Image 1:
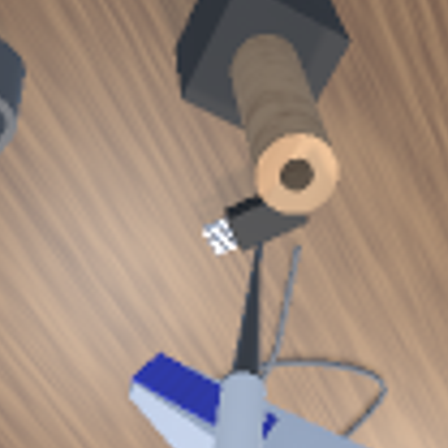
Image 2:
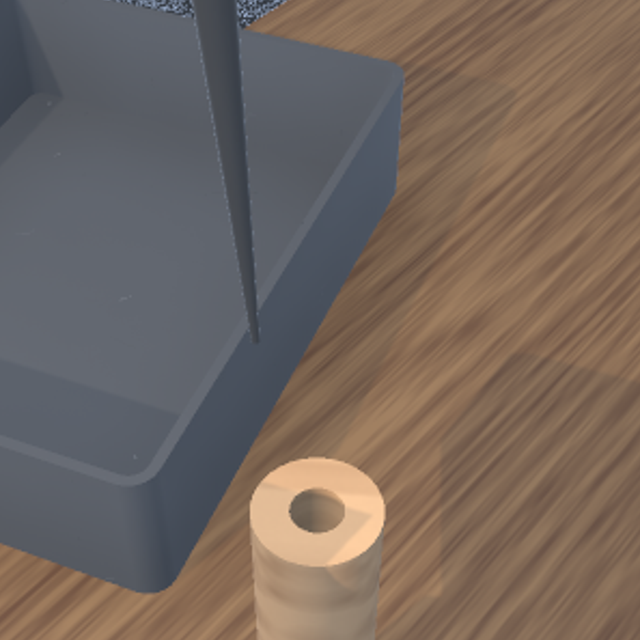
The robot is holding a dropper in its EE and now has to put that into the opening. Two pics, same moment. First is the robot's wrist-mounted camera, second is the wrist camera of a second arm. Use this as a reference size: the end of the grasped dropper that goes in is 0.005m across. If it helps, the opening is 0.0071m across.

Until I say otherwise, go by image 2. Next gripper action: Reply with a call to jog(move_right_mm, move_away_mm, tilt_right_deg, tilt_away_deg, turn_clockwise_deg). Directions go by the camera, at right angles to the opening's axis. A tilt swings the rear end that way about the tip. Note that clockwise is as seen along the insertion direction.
jog(7.0, -7.9, 4, -8, 0)
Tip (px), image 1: (259, 243)
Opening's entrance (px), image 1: (296, 174)
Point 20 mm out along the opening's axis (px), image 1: (309, 217)
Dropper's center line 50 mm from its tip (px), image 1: (243, 389)
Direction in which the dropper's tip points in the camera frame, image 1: [0.07, -0.65, 0.75]
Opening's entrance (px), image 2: (317, 510)
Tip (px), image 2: (255, 341)
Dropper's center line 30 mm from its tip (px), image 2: (226, 98)
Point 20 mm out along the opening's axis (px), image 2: (318, 404)
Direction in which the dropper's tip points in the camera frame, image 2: [0.07, 0.74, 0.67]
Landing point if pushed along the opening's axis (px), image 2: (261, 462)
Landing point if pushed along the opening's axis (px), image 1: (248, 193)
